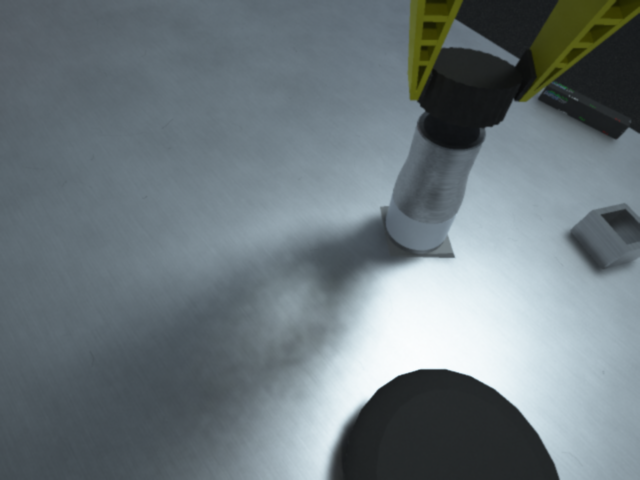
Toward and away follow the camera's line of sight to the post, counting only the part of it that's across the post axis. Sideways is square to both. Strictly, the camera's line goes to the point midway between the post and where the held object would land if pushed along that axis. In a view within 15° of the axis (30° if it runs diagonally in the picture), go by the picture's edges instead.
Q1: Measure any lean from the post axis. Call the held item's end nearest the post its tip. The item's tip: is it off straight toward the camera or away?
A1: Toward, by 9°.
